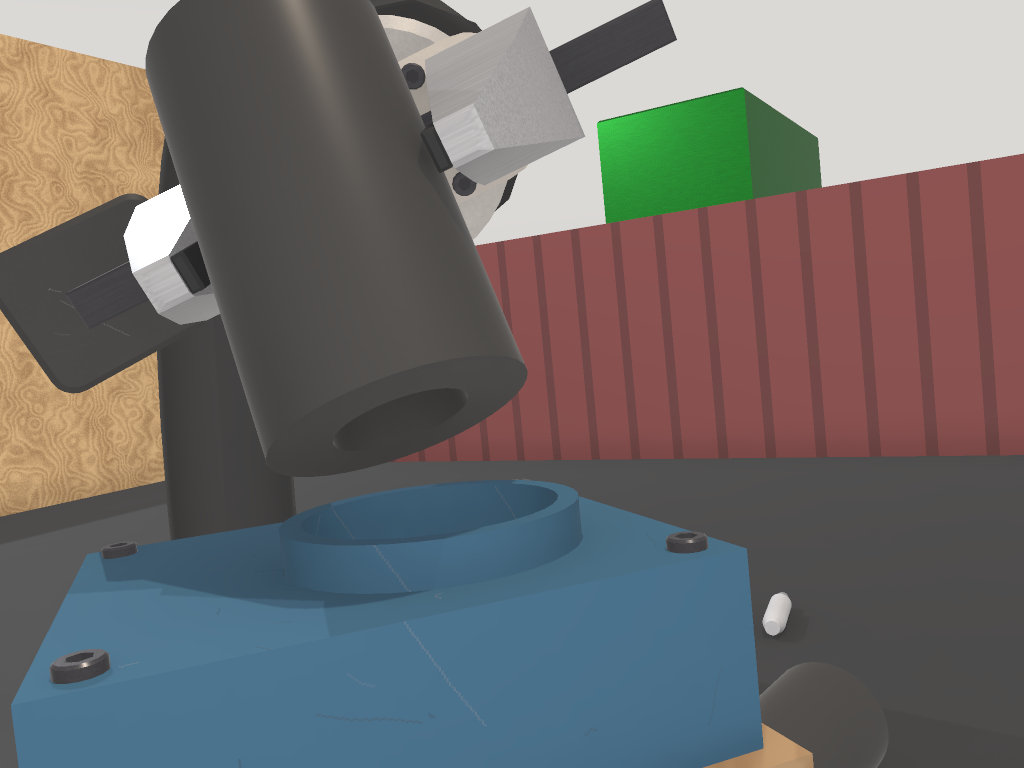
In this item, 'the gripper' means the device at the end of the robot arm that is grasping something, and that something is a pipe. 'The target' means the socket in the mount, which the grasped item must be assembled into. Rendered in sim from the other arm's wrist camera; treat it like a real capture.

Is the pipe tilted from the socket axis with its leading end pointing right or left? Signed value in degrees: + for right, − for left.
14
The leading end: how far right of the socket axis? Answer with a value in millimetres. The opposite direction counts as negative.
-2.9
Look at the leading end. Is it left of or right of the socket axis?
Left
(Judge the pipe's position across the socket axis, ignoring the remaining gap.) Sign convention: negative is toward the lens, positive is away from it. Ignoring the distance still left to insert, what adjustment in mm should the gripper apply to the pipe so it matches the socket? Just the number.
9.3
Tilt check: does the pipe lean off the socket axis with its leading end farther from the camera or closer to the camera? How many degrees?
22° closer
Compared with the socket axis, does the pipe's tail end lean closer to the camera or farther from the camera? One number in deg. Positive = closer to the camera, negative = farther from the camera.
-22
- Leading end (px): (401, 420)
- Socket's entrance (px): (431, 507)
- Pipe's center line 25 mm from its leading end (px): (345, 266)
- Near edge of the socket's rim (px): (435, 534)
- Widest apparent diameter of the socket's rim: 259 px
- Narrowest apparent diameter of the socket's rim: 47 px
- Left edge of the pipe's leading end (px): (268, 466)
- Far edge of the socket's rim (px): (427, 487)
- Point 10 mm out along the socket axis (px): (424, 441)
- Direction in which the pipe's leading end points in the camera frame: [0.37, 0.88, -0.29]
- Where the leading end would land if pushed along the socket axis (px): (412, 522)
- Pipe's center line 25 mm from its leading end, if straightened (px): (382, 238)
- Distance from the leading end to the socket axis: 9.7 mm
